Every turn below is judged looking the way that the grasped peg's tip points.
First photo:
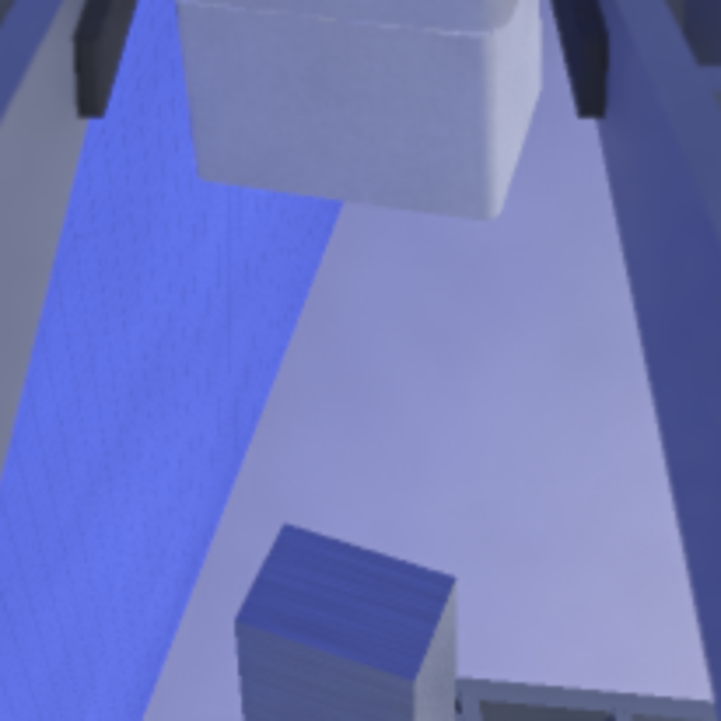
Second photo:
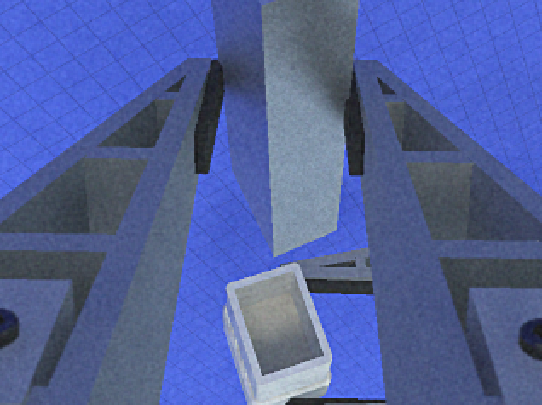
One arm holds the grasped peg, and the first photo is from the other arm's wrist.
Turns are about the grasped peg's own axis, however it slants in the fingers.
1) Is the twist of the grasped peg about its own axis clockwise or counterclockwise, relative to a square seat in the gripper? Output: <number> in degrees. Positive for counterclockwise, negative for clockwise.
+25.5

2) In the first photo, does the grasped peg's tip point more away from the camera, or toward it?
Toward

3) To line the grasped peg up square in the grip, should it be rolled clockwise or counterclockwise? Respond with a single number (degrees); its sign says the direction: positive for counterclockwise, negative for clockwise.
-25.5
